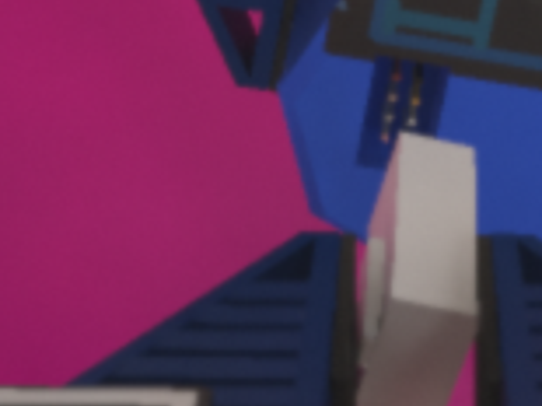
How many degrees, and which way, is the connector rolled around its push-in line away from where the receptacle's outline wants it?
4° clockwise.
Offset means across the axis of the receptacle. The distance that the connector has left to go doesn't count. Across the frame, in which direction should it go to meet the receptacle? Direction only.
left
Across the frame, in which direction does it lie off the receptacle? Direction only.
right
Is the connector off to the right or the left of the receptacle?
It's off to the right.
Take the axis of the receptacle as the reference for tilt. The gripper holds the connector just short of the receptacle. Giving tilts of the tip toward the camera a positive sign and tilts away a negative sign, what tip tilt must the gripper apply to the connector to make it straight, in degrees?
-11°
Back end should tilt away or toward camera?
toward
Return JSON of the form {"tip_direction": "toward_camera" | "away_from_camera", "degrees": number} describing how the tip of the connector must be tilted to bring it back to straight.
{"tip_direction": "away_from_camera", "degrees": 11}
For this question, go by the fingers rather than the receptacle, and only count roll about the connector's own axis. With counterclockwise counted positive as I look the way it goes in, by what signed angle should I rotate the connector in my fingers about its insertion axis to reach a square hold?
15°
